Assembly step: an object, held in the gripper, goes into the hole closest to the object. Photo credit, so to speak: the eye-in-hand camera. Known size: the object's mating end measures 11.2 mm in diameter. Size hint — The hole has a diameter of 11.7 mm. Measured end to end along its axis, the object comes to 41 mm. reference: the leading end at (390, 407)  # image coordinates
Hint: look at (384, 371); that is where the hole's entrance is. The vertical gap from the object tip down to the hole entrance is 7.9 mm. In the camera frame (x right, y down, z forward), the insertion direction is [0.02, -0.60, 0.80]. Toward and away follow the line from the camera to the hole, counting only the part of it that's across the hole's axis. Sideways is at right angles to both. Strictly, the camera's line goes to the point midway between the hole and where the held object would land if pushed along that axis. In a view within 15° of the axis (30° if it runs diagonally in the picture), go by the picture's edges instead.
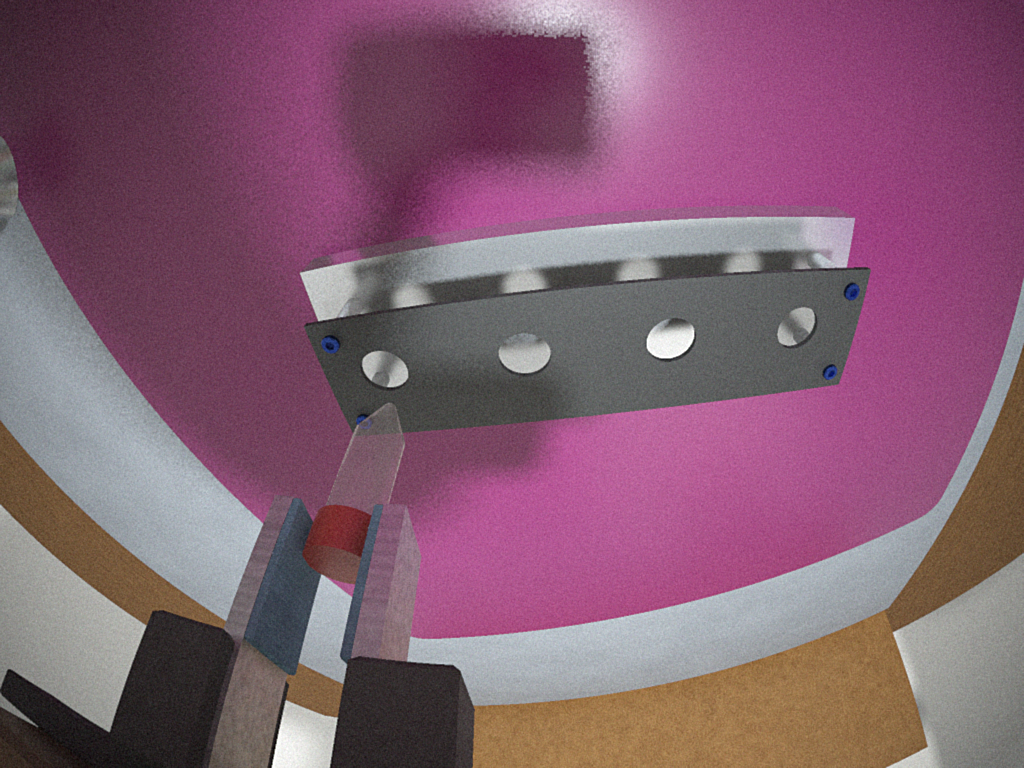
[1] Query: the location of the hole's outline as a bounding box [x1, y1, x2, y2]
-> [360, 351, 407, 390]

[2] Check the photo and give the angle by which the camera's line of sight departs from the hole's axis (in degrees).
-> 40

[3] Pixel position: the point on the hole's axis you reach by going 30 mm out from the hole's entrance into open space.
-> (347, 467)

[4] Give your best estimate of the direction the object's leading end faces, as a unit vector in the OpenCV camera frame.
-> [0.03, -0.61, 0.79]

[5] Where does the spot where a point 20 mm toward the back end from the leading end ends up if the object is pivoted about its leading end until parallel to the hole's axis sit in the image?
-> (368, 474)

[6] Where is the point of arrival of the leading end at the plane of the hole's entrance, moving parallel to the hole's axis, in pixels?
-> (397, 386)

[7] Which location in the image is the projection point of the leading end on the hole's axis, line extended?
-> (375, 392)

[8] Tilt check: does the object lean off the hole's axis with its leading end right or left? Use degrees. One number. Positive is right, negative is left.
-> 1

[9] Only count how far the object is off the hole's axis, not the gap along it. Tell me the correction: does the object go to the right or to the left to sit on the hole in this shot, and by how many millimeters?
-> To the left, 4.3 millimeters

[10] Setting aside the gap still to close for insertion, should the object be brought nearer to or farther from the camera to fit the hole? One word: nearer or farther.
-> nearer

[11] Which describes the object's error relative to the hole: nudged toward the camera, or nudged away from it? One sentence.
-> It's nudged away from the camera.

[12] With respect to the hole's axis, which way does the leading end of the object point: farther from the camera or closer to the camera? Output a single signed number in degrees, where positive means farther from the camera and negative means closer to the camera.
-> -1
